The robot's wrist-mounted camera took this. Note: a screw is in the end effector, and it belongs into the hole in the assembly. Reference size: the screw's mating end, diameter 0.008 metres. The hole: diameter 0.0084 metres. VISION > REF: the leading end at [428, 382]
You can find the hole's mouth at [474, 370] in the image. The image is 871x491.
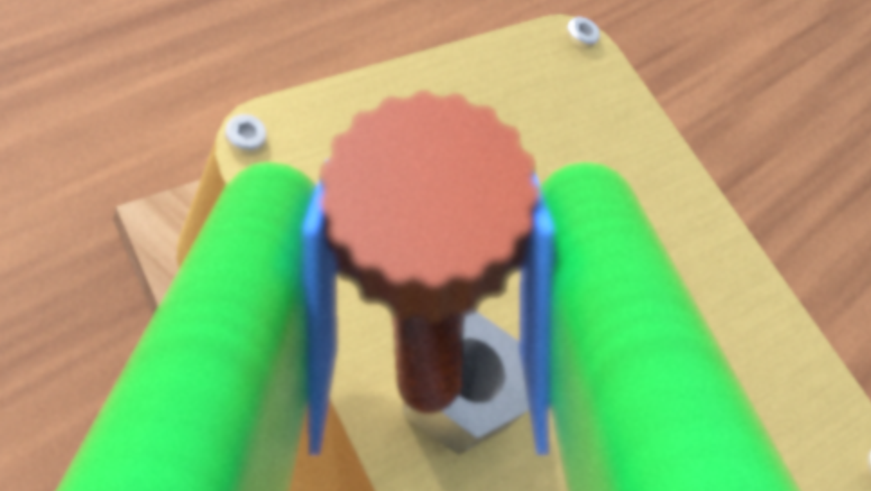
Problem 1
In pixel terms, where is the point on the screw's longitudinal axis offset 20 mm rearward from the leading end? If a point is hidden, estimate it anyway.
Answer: [428, 312]
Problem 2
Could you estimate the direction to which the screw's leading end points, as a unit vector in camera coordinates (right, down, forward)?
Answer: [0.00, 0.64, 0.77]
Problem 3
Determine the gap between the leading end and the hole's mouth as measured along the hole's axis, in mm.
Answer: 2.8
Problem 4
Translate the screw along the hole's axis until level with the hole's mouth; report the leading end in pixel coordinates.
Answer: [420, 390]
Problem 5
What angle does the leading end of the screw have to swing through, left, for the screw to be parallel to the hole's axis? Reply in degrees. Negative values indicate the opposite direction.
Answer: 20
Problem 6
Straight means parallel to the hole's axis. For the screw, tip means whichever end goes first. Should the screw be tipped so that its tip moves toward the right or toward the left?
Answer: Its tip should move toward the left.
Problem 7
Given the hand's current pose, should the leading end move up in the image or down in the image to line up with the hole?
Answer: up
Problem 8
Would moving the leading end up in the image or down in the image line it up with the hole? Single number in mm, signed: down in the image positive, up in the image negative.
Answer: -3.5
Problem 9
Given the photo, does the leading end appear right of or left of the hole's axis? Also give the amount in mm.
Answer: 7.1 mm left
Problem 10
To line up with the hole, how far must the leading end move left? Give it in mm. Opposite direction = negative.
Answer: -7.1
